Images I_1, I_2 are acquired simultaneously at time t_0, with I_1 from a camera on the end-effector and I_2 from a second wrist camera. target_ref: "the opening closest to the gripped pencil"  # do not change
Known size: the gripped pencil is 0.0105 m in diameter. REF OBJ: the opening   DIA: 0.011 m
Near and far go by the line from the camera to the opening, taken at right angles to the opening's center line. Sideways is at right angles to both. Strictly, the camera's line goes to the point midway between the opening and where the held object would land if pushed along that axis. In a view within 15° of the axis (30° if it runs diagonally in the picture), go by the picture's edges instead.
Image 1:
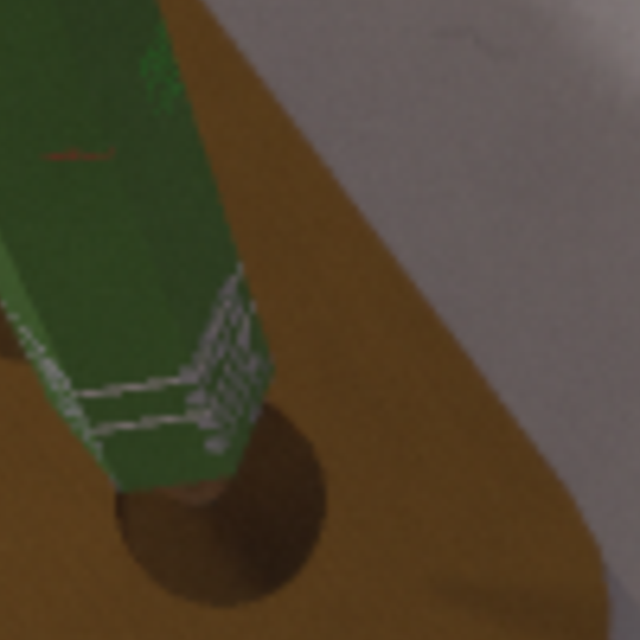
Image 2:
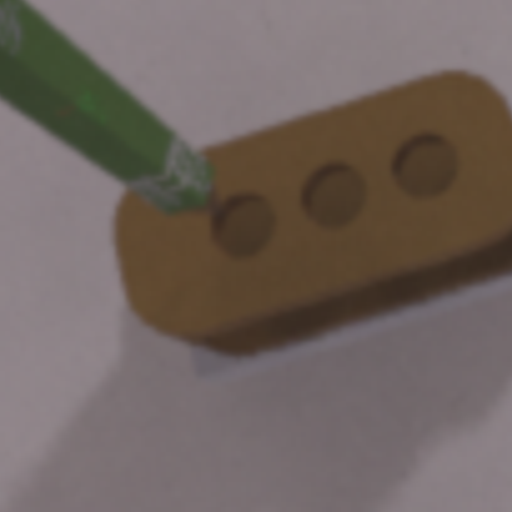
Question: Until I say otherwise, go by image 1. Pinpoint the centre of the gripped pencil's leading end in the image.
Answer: [208, 498]
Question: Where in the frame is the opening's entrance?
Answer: [220, 499]
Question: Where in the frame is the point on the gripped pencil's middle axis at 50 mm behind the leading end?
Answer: [85, 195]
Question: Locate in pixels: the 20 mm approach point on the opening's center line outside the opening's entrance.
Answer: [187, 449]
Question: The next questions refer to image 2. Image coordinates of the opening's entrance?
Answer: [242, 225]
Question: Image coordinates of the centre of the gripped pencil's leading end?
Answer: [219, 212]
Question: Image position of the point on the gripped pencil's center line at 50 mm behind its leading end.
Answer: [107, 124]
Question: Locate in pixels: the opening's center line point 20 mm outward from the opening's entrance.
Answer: [191, 193]
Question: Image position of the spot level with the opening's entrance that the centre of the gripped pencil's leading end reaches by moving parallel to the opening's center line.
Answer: [238, 223]
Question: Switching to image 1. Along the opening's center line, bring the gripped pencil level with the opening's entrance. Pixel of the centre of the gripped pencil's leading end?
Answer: [219, 515]
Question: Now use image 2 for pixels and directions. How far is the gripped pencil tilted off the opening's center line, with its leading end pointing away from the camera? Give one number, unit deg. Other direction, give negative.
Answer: 6.9
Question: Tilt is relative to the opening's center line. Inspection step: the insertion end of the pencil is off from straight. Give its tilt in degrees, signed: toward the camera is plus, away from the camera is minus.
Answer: -6.9°
